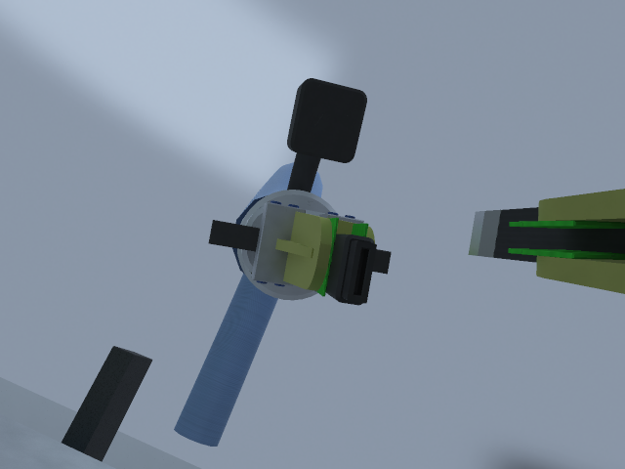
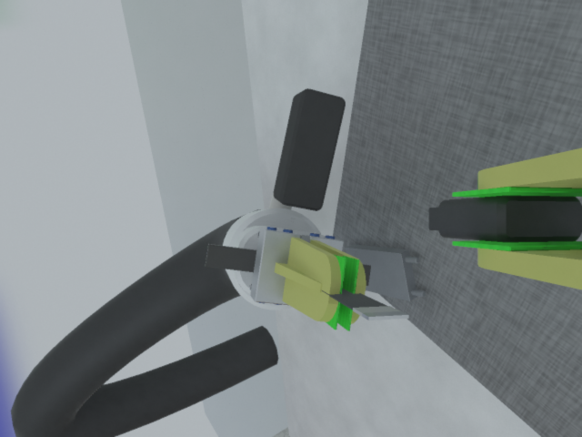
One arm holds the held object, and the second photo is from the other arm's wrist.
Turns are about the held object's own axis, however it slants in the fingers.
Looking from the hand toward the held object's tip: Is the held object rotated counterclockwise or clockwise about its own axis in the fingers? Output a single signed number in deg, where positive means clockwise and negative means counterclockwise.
8
